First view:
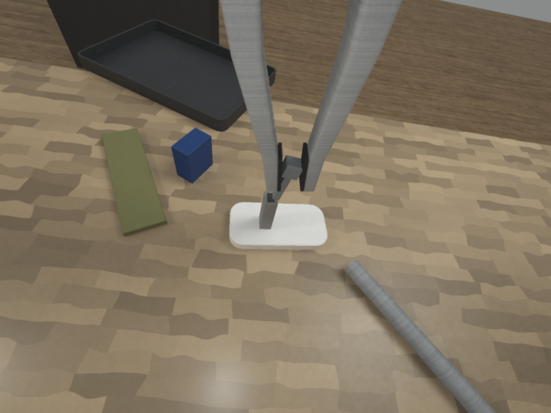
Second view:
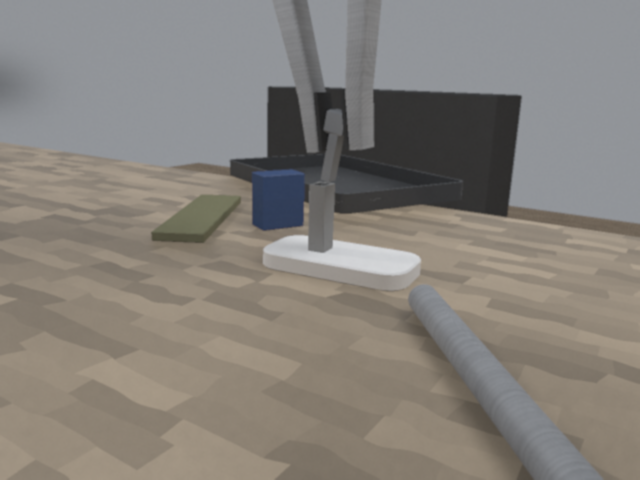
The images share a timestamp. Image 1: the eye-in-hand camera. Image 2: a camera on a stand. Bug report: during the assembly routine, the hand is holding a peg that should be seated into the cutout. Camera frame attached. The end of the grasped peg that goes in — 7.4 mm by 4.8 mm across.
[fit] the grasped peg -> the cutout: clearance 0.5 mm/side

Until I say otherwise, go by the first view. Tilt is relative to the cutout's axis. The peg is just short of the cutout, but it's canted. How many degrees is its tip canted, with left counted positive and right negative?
+10°
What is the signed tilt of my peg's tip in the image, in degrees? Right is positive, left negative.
-10°
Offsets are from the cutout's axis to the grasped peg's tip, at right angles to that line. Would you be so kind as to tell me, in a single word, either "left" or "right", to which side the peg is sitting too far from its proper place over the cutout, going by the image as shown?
right
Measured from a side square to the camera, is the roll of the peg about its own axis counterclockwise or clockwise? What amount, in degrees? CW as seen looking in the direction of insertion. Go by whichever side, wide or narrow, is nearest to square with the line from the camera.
Unclear from this view: somewhere between 4° counterclockwise and 33° counterclockwise. I'd look again from closer, or from another side.
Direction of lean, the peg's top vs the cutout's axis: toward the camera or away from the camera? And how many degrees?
Away, 2°
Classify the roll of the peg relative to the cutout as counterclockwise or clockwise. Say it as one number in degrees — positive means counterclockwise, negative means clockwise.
-3
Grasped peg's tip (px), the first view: [275, 195]
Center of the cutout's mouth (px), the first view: [271, 197]
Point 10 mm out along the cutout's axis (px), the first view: [273, 189]
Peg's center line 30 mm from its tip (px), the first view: [291, 167]
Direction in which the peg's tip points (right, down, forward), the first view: [-0.31, 0.55, 0.78]
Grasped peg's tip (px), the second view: [328, 179]
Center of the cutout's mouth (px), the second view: [322, 184]
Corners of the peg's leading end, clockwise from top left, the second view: [320, 179], [327, 177], [335, 180], [328, 182]
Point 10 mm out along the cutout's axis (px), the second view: [322, 164]
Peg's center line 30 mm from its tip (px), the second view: [339, 122]
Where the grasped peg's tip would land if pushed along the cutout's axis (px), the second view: [327, 184]
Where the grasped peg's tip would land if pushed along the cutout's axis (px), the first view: [275, 197]
